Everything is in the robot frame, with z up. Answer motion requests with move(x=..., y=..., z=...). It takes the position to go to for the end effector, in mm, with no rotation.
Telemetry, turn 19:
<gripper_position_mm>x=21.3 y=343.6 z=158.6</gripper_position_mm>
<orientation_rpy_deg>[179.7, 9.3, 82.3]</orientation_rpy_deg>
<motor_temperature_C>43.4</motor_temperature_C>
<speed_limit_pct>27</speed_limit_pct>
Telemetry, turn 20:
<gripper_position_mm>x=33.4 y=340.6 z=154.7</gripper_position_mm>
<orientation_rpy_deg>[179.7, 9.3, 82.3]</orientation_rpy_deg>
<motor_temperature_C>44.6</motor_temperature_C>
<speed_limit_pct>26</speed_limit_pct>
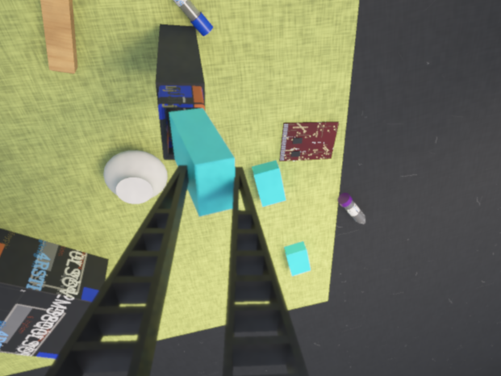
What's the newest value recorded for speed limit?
26%
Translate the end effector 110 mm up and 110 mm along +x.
move(x=143.4, y=340.6, z=264.7)
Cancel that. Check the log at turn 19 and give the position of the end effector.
x=21.3 y=343.6 z=158.6
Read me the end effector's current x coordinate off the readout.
33.4
